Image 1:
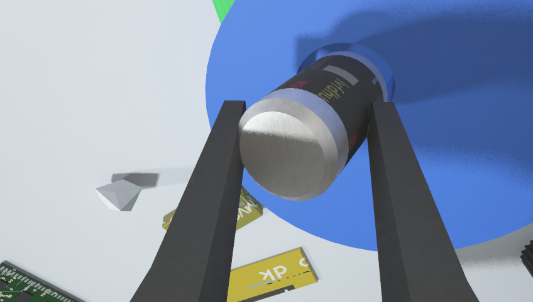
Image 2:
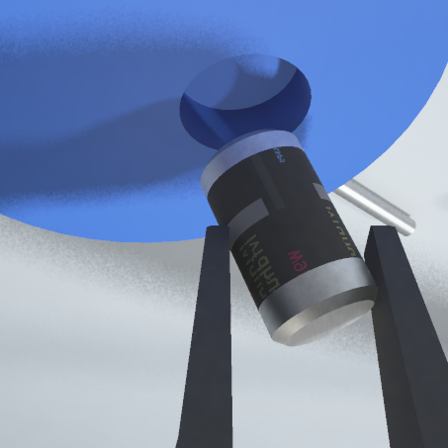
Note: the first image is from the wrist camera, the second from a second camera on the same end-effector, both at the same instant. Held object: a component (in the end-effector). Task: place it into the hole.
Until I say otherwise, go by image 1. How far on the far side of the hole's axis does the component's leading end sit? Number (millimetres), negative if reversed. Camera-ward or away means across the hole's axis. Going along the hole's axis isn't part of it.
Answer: -5
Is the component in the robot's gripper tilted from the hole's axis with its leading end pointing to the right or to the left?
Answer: right
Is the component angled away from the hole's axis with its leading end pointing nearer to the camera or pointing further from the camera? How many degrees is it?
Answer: further, 11°
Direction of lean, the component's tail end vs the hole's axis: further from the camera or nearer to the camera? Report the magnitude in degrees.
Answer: nearer, 11°
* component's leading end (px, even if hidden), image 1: [347, 91]
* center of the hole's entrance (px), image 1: [343, 88]
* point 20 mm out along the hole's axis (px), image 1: [338, 129]
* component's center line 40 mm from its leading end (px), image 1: [280, 155]
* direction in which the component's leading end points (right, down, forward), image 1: [0.47, -0.42, 0.78]
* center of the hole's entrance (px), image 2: [245, 106]
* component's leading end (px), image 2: [245, 156]
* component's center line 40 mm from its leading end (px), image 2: [329, 323]
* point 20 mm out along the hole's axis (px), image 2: [259, 176]
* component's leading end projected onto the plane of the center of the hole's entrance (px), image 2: [239, 123]
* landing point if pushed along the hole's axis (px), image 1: [349, 73]
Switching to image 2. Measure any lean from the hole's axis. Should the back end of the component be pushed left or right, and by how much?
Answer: Left, 14°
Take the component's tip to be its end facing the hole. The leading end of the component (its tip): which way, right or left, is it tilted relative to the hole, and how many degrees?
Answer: Left, 14°
